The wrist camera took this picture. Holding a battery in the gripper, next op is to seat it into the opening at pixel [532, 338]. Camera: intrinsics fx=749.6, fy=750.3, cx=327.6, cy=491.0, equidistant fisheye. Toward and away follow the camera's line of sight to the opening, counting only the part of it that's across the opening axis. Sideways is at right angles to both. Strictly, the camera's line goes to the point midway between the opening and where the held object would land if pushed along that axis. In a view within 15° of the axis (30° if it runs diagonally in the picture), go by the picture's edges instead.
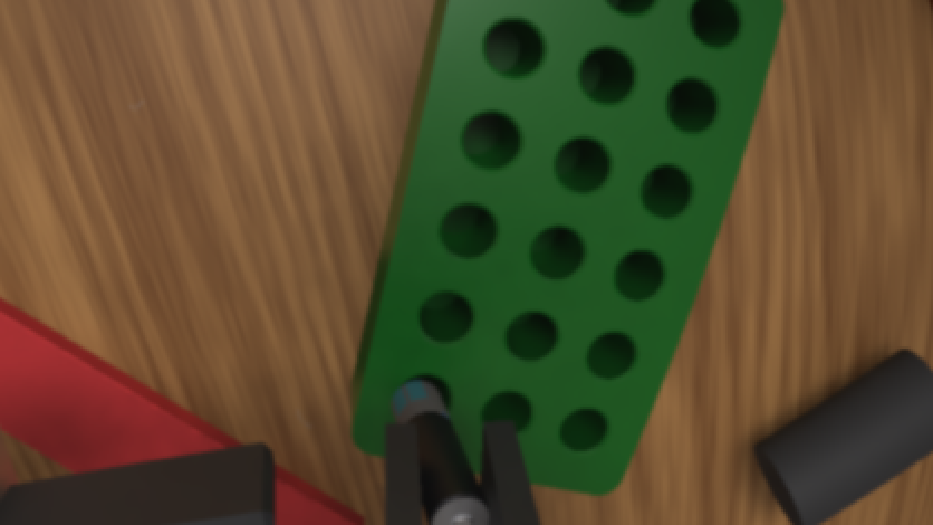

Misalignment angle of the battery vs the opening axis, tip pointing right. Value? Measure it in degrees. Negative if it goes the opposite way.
-5
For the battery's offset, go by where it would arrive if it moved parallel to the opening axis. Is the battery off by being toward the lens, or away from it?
Away from the lens, 4.4 mm.
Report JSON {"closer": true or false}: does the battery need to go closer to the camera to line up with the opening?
{"closer": true}
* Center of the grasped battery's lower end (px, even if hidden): x=415, y=402
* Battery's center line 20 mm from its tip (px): x=433, y=449
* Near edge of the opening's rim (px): x=525, y=314
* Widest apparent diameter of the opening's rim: 52 px
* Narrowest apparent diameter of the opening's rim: 48 px
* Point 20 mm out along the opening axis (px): x=555, y=378
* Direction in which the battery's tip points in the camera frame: [-0.07, -0.54, 0.84]
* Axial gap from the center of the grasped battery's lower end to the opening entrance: 2.1 mm
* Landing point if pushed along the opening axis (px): x=415, y=398
